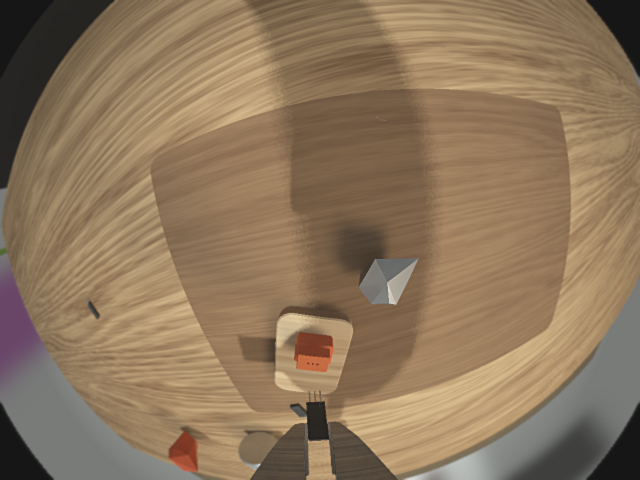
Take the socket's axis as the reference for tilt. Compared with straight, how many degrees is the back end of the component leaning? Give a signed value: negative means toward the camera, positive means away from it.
+11°
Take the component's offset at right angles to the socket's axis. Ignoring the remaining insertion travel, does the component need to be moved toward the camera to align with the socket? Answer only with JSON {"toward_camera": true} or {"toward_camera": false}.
{"toward_camera": true}
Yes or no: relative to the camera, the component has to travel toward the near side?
Yes
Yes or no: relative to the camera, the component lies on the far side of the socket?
Yes
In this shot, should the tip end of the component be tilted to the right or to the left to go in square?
It should be tilted to the right.
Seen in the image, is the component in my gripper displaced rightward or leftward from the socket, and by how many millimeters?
Rightward, 2 mm
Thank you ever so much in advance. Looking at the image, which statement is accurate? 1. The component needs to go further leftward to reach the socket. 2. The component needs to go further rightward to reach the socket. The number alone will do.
1
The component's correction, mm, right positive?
-2 mm
